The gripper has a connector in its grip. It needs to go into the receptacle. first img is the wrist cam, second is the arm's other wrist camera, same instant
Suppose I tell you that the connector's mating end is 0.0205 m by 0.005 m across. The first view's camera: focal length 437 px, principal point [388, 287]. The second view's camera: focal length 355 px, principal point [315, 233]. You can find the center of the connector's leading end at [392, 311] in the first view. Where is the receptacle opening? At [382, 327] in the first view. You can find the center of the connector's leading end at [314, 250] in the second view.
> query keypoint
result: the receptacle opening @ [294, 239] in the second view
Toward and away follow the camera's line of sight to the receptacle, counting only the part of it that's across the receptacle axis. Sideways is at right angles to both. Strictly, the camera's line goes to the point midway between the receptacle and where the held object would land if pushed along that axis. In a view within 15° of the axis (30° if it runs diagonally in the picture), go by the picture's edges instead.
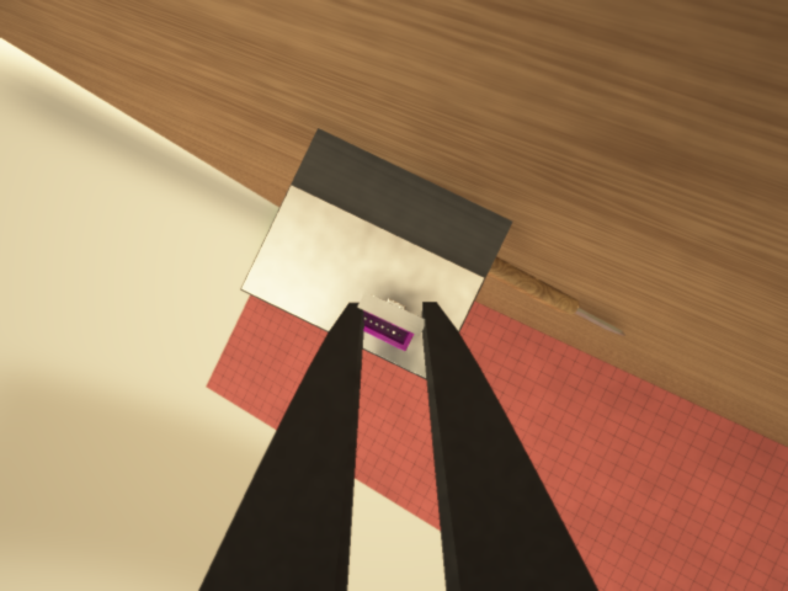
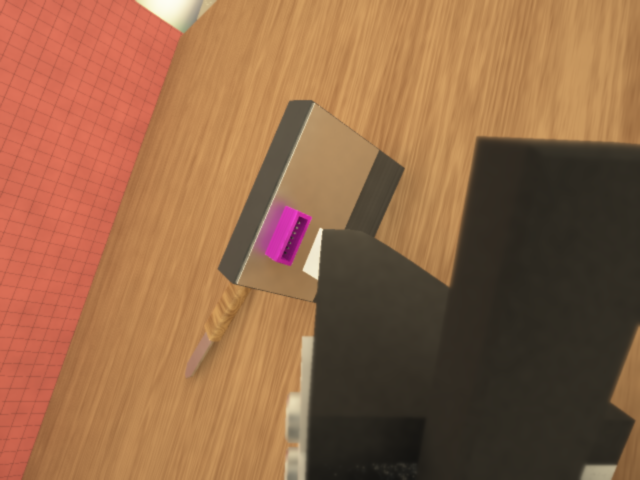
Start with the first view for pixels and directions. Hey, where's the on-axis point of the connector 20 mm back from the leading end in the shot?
[392, 313]
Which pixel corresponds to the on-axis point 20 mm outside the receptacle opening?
[380, 332]
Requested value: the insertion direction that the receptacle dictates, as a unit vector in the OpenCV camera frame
[0.01, 0.00, 1.00]
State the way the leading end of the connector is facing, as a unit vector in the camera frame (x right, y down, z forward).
[0.02, 0.03, 1.00]
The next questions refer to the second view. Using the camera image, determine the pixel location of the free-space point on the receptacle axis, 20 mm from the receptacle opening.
[320, 253]
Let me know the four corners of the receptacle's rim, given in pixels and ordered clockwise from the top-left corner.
[299, 216], [308, 219], [289, 261], [280, 258]
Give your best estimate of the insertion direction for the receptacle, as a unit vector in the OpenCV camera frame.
[-0.57, -0.28, 0.77]
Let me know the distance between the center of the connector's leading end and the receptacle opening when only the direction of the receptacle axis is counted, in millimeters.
7.2 mm
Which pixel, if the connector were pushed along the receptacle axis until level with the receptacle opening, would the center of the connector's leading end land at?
[306, 245]
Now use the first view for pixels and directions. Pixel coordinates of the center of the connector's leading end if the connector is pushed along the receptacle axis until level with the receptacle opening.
[392, 310]
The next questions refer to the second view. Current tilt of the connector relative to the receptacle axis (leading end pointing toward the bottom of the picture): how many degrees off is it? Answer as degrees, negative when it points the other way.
1
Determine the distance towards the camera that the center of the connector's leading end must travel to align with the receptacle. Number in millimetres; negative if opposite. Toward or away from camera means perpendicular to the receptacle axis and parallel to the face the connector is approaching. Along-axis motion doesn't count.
7.7
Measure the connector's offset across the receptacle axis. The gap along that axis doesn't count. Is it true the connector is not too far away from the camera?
No
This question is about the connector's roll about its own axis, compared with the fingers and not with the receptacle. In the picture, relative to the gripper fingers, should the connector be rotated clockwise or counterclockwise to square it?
It should be rotated counterclockwise.
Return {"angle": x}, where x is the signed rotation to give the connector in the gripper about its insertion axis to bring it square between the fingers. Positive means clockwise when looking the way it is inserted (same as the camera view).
{"angle": -26}
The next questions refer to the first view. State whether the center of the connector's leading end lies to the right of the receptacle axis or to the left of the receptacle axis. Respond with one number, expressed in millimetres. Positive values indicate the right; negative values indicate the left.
4.1
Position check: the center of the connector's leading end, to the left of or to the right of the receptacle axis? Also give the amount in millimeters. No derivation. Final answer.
right, 4.1 mm
